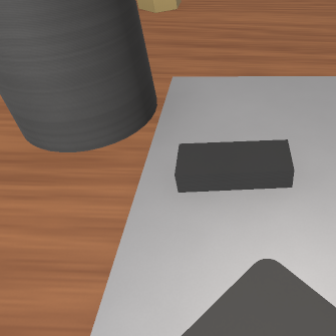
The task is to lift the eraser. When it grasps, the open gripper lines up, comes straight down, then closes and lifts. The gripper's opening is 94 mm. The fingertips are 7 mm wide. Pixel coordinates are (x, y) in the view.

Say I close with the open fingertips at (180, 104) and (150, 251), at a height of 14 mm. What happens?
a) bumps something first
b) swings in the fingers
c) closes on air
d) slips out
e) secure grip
c
